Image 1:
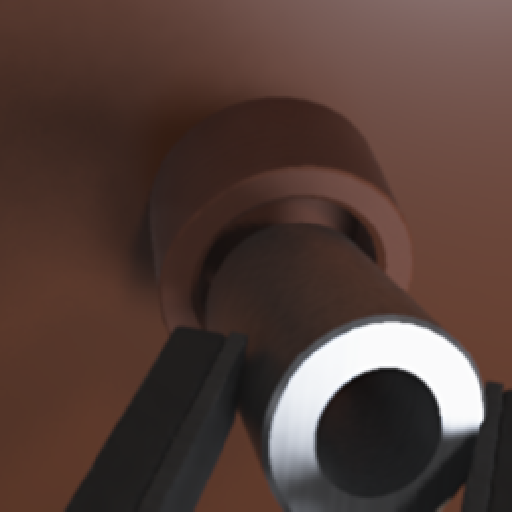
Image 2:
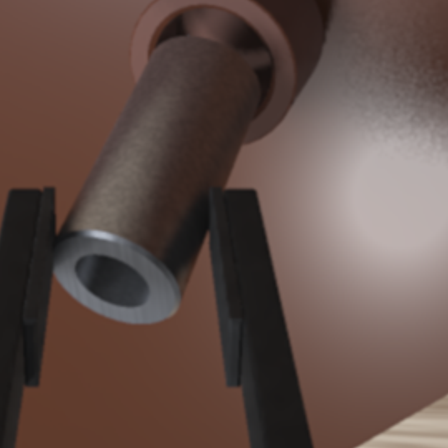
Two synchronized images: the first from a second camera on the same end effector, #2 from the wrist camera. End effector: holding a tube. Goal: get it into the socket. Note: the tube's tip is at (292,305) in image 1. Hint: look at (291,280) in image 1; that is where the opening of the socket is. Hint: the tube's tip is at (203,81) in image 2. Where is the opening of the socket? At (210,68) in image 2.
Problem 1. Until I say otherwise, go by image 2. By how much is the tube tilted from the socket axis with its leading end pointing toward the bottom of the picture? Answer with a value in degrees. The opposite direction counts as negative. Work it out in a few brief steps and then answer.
Leading end at (203,81)
30 mm back along its center line: (147,203)
If it were straight, that would be at (140,153)
The difference has a component of 53.6 px toward the bottom of the picture
At about 5.49 px/mm, that's 53.6 / 5.49 = 9.8 mm
Its back end leans asin(9.8 / 30) = 19° that way, so its leading end points toward the top of the picture
So: -19
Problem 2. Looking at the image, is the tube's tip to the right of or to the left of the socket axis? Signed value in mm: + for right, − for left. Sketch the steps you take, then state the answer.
Leading end at (203,81), socket at (210,68)
Gap along the axis ≈ 6.1 mm
Pushed straight in, it lands at (214,69)
Its miss has a component of 4.1 px right
Scale that way ≈ 5.11 px/mm
Offset = 4.1 / 5.11 = 0.8 mm
So: 0.8
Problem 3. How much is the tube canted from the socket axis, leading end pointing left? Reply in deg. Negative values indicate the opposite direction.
1
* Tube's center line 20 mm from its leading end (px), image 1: (324,351)
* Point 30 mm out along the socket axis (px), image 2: (150,135)
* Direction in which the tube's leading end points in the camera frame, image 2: [0.35, -0.61, 0.71]
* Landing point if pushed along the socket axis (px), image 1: (285,279)
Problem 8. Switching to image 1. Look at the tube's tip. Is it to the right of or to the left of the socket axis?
Left
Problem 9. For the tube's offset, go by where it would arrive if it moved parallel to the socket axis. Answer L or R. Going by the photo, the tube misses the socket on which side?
L
